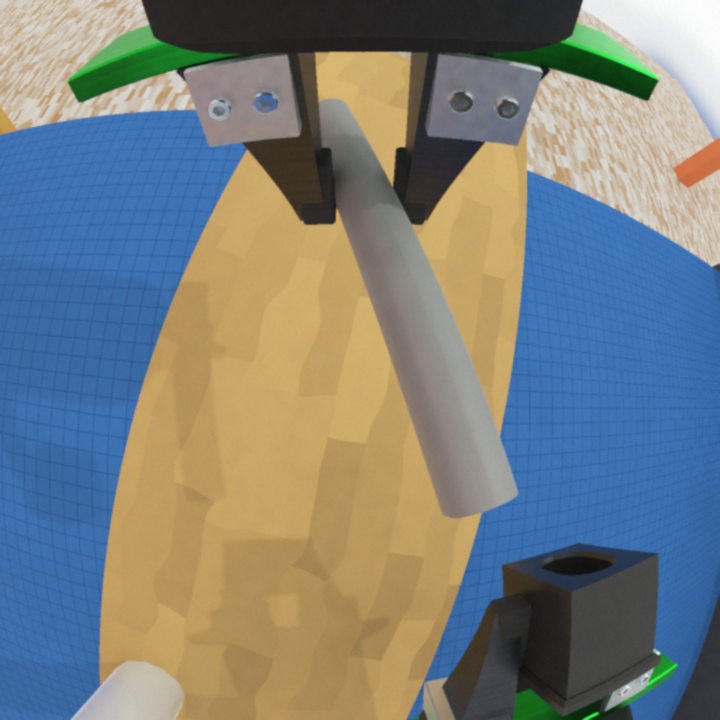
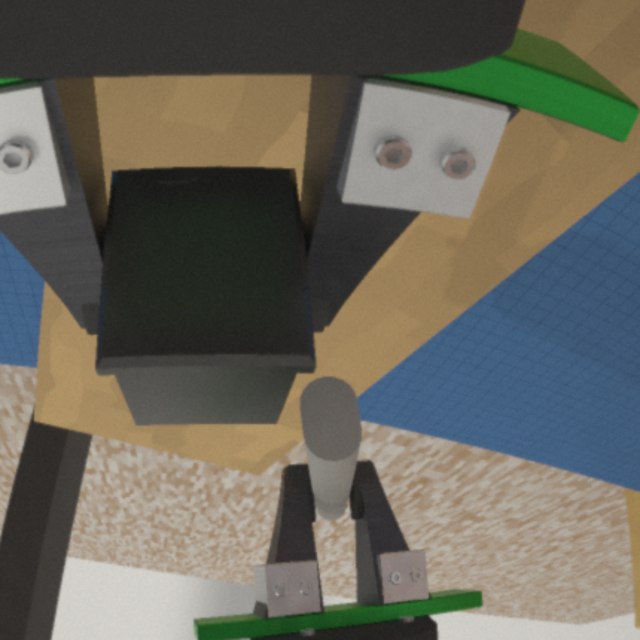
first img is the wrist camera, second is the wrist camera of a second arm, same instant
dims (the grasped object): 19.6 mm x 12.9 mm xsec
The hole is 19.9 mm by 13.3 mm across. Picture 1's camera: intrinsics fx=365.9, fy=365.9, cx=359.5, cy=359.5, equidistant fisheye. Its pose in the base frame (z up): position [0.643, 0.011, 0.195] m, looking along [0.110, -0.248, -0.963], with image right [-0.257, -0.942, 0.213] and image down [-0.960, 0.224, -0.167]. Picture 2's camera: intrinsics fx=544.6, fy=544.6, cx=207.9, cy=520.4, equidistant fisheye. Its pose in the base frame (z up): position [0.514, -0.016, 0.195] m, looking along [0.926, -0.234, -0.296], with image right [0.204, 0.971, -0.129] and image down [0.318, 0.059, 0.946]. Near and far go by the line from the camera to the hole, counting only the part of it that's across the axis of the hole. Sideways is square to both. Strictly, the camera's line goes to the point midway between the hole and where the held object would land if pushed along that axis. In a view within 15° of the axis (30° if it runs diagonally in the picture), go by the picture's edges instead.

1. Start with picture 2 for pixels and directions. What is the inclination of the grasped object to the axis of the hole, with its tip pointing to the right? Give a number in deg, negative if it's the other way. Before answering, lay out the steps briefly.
Tip at x=330, y=417
50 mm back along its center line: x=330, y=466
If it were straight, that would be at x=295, y=468
The difference has a component of 32.8 px to the right
At about 3.23 px/mm, that's 32.8 / 3.23 = 10.2 mm
Its rear end leans asin(10.2 / 50) = 12° that way, so its tip points to the left
Final answer: -12
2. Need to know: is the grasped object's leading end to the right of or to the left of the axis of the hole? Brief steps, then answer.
Tip at x=330, y=417, hole at x=205, y=343
Gap along the axis ≈ 19.8 mm
Pushed straight in, it lands at x=353, y=384
Its miss has a component of 154.3 px to the right
Scale that way ≈ 5.47 px/mm
Offset = 154.3 / 5.47 = 28.2 mm
Final answer: Right
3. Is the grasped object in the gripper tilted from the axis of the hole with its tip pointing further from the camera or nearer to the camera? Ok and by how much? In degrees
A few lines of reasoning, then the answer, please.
Tip at x=330, y=417
50 mm back along its center line: x=330, y=466
If it were straight, that would be at x=295, y=468
The difference has a component of 11.8 px further from the camera
At about 3.13 px/mm, that's 11.8 / 3.13 = 3.8 mm
Its rear end leans asin(3.8 / 50) = 4° that way, so its tip points nearer to the camera
Final answer: Nearer, 4°
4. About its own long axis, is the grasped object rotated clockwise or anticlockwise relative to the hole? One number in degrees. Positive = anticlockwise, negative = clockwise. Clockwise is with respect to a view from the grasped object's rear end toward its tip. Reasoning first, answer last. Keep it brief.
Across its tip, its midline runs from x=301, y=421 to x=359, y=414
Matched to the hole, that would run from x=301, y=419 to x=359, y=416
So it's rolled about 4° clockwise
Final answer: -4
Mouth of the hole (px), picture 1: x=575, y=562
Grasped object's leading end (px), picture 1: x=478, y=504
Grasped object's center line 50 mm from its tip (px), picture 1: x=395, y=273
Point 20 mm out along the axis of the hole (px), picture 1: x=569, y=480
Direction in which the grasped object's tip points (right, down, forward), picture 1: [0.29, 0.91, -0.31]
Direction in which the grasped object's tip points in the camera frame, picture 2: [-0.22, -0.12, -0.97]
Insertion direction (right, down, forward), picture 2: [0.00, -0.13, -0.99]
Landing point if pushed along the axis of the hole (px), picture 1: x=484, y=601
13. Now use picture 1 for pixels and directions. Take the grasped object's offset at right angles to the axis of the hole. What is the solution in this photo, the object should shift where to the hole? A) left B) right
B
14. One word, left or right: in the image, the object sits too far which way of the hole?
left
